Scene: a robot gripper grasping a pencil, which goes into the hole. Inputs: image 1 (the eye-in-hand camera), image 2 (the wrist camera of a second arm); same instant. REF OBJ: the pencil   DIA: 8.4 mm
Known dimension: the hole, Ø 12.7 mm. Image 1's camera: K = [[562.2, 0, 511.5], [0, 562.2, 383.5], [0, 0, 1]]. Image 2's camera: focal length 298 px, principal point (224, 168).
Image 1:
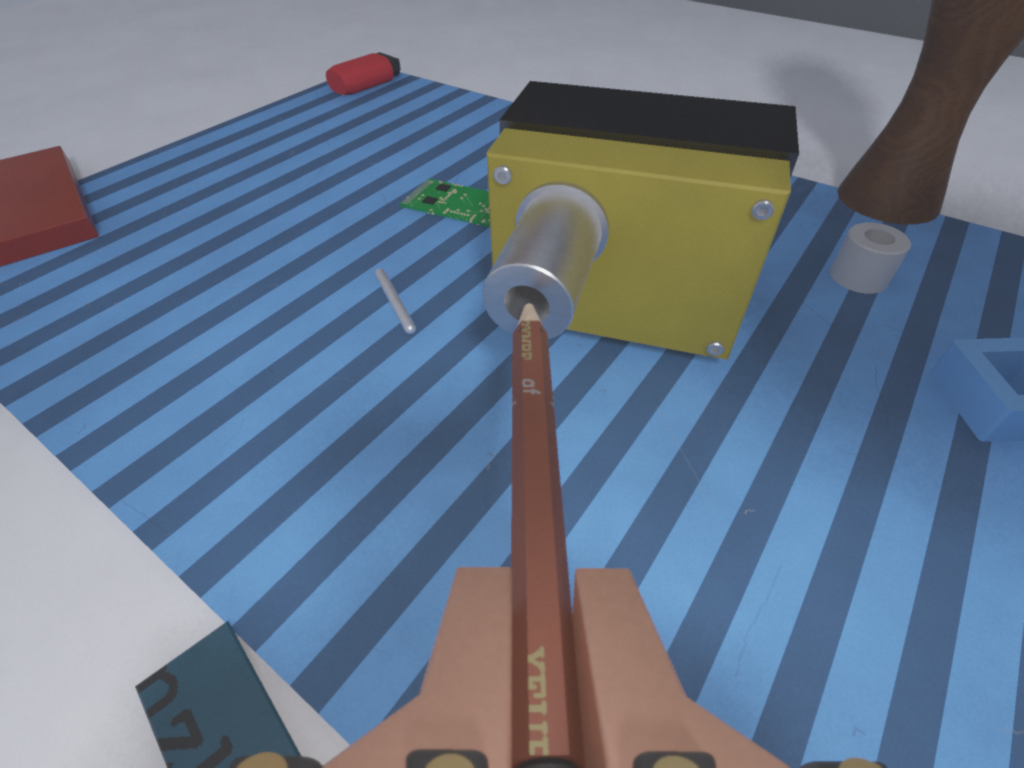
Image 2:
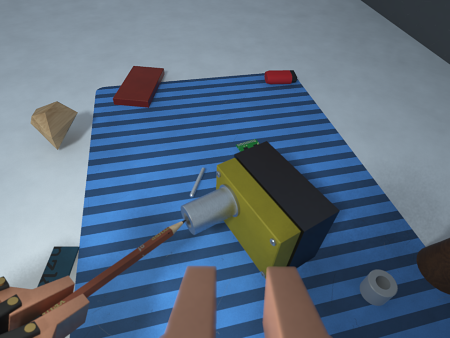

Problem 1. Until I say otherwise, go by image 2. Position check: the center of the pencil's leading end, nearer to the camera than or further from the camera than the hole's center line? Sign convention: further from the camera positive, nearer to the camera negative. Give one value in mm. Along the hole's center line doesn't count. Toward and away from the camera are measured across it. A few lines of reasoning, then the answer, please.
Image 2: leading end at (185, 219), hole at (187, 220)
Image 1: leading end at (528, 300), hole at (526, 305)
Let g be the gap along the axis, d the offset away from image 2's camera, and s the offset downward in image 2
s ≈ -0.8 mm
In image 2 it looks 0.9 mm out along the axis: 0.98 g + 0.21 d = 0.9
In image 1 it looks -1.4 mm out along the axis: 0.67 g + 0.73 d + 0.17 s = -1.4
Solving: g = 1.6 mm, d = -3.2 mm
Answer: -3.2

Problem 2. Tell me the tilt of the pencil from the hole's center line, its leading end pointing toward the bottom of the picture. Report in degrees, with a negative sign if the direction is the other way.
-9

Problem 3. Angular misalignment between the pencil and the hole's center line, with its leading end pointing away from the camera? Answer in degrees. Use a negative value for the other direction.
18
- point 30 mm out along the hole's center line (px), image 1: (490, 383)
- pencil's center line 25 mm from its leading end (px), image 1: (530, 353)
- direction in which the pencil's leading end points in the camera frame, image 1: [0.00, -0.60, 0.80]
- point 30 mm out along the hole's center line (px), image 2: (151, 237)
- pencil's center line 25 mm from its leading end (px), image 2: (161, 237)
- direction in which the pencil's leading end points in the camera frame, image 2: [0.64, -0.40, 0.65]
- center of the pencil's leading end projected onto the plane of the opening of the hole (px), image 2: (187, 219)
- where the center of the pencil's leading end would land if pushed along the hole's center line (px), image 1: (530, 296)

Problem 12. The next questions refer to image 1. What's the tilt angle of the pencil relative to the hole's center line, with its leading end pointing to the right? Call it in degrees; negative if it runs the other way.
-13

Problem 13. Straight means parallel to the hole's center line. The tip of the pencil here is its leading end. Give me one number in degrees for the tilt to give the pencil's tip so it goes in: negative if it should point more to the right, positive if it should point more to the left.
-13°

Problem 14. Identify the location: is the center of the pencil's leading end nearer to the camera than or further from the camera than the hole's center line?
nearer

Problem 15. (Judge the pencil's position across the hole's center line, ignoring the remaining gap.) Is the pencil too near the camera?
Yes
